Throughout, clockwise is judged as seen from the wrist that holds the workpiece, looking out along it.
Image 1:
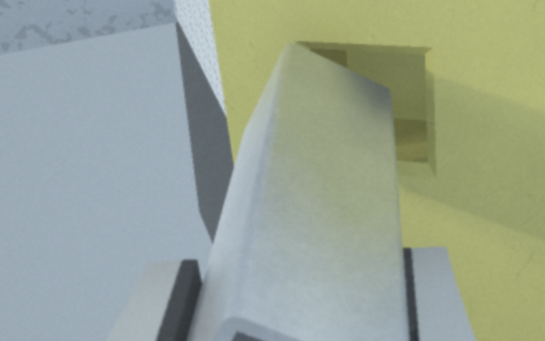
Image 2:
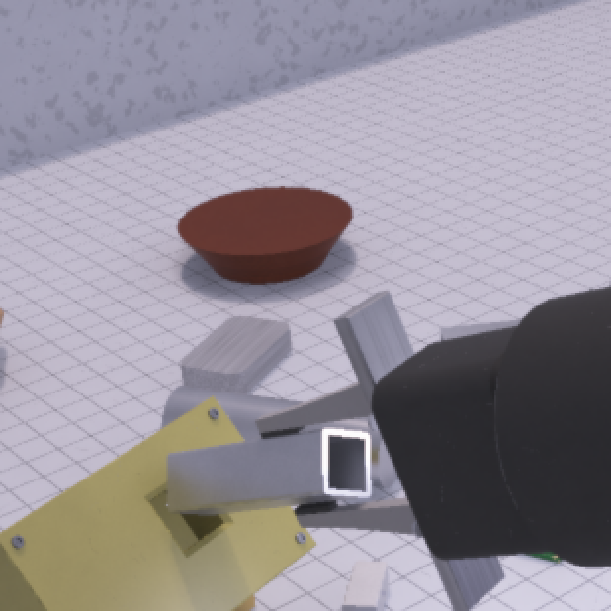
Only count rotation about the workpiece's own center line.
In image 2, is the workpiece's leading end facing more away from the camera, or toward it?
away
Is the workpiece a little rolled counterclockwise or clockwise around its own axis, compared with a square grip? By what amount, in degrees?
clockwise, 30.4°
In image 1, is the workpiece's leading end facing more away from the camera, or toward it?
away
